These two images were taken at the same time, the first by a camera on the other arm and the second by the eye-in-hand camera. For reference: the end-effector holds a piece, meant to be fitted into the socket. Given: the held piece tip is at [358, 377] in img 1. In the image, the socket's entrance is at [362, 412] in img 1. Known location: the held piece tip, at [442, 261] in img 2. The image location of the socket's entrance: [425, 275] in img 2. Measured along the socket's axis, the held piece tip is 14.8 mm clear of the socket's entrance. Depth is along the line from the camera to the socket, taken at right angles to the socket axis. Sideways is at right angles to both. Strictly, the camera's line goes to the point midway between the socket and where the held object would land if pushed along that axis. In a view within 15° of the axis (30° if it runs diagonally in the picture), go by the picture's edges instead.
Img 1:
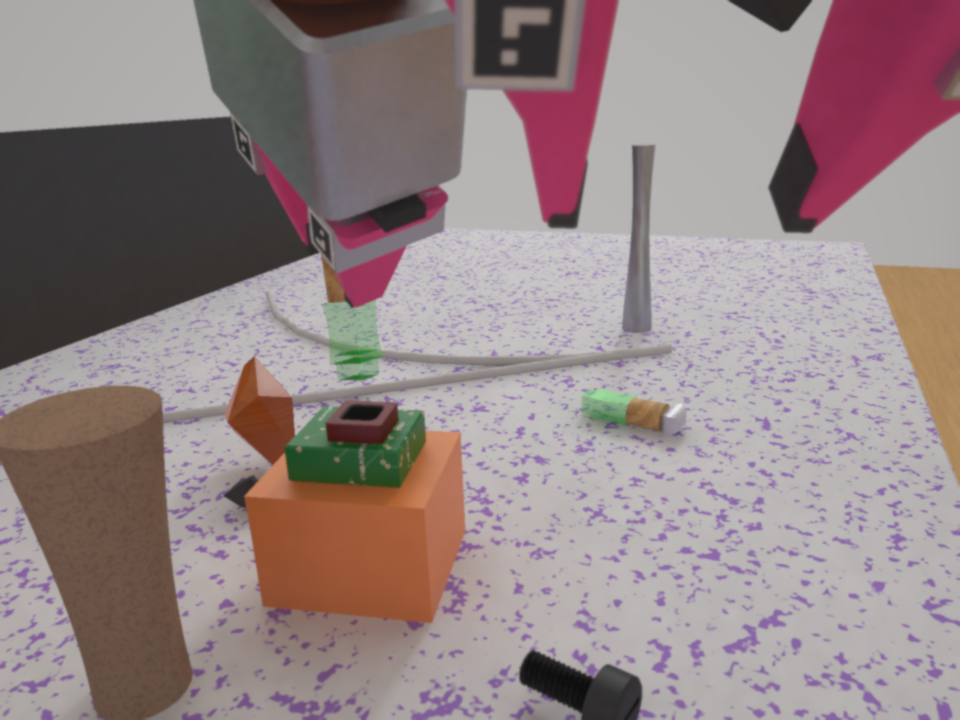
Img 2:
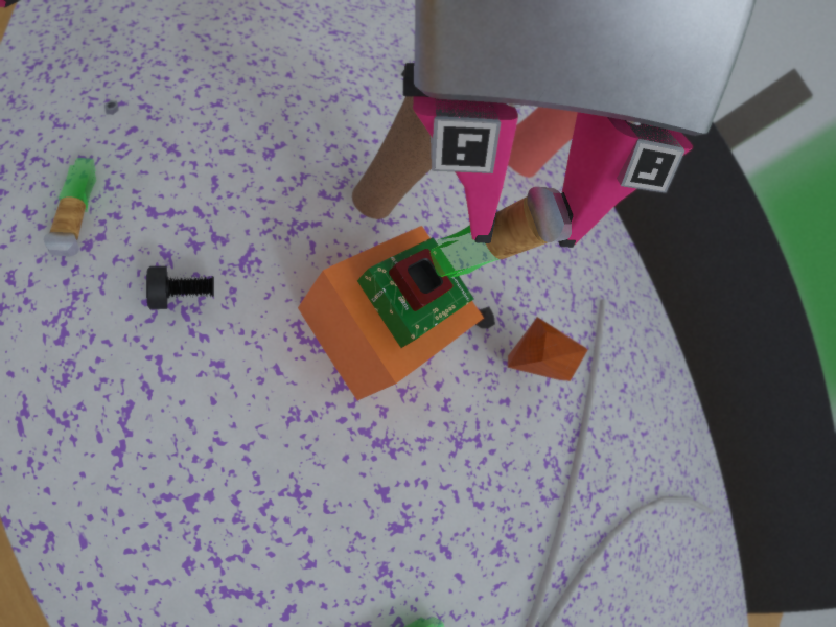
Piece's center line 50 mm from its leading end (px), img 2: [535, 220]
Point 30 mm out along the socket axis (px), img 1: [355, 340]
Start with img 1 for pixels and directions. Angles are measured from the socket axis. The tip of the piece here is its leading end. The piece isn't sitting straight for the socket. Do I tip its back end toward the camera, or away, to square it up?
Toward
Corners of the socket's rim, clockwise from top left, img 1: [351, 404], [384, 405], [373, 420], [339, 418]
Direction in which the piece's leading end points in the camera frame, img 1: [0.10, 0.98, 0.15]
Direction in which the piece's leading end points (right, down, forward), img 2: [-0.64, 0.23, 0.73]
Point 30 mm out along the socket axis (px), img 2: [462, 245]
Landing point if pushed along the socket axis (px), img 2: [425, 275]
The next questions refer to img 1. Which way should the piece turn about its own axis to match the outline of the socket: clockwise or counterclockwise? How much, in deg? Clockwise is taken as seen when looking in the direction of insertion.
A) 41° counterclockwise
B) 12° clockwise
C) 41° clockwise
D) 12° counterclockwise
D
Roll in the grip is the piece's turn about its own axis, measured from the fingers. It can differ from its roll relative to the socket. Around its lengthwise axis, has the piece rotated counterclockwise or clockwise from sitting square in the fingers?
Counterclockwise
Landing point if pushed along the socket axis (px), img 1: [362, 412]
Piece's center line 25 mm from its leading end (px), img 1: [351, 314]
